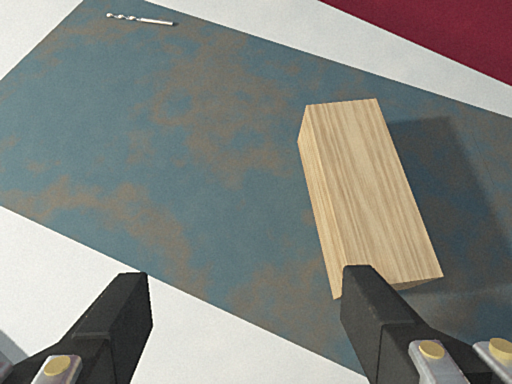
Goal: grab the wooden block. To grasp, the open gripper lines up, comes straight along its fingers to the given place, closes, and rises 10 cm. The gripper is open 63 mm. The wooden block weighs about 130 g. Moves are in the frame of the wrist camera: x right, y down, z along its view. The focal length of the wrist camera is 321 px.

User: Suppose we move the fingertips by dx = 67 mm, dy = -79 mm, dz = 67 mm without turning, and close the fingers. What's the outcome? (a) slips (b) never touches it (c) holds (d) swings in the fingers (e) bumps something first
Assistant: b

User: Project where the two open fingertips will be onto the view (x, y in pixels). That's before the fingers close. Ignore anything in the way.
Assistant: [317, 110] and [432, 108]
